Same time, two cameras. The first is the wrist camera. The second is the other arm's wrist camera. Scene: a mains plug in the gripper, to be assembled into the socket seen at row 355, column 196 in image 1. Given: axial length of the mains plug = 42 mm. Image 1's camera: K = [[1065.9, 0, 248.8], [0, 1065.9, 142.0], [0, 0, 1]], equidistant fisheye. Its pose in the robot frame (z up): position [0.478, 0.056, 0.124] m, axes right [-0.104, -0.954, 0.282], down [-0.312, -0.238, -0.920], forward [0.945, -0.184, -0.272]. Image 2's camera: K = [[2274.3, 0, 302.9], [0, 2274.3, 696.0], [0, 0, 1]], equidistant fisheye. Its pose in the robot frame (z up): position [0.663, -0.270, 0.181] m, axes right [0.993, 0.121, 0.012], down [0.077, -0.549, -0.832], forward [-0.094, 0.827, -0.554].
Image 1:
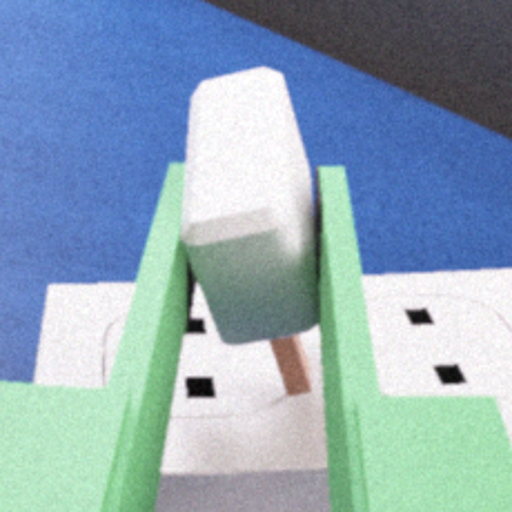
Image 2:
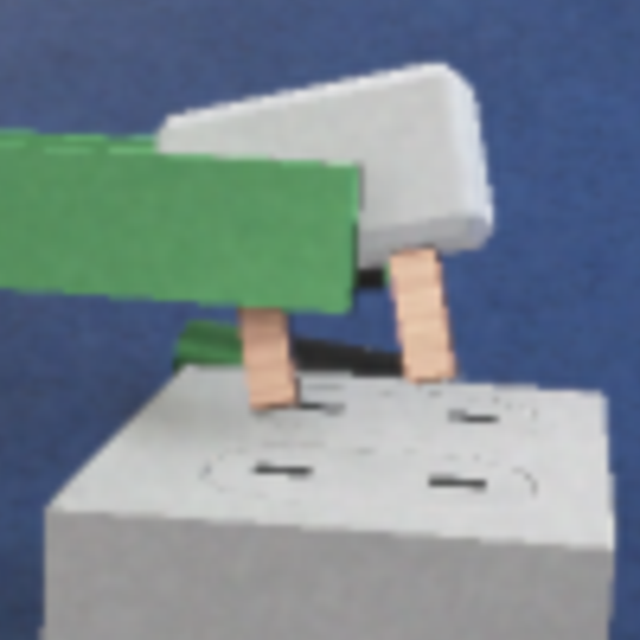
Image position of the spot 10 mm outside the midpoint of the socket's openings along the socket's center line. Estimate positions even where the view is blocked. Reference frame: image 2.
(399, 344)

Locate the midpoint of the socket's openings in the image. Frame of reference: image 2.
(395, 412)

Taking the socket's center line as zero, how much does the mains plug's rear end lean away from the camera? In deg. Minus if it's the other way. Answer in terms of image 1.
-15

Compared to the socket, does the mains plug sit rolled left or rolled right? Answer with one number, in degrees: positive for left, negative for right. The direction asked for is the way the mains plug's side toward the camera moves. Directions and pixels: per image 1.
+8

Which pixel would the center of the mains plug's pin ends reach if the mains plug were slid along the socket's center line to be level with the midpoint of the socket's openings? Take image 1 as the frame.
(296, 364)

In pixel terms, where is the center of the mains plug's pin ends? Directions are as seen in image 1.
(297, 337)

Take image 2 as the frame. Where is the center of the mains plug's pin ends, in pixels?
(354, 395)

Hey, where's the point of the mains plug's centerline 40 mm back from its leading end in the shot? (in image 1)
(235, 149)

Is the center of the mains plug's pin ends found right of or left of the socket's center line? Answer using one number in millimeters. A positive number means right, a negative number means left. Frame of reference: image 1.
+18

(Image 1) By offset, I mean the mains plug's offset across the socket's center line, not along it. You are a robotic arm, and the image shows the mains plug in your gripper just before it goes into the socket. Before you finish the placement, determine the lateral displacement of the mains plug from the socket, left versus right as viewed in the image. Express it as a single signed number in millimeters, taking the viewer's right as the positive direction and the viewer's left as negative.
+18 mm

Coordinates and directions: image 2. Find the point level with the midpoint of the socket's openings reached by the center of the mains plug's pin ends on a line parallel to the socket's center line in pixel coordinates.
(352, 433)

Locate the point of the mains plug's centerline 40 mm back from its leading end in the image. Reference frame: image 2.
(314, 113)

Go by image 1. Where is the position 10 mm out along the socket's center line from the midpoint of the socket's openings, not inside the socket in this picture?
(195, 304)

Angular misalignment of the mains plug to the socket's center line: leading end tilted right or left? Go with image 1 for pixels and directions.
Right

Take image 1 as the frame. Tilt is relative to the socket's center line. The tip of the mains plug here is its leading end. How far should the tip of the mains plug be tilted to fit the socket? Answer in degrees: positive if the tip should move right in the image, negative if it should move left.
-16°
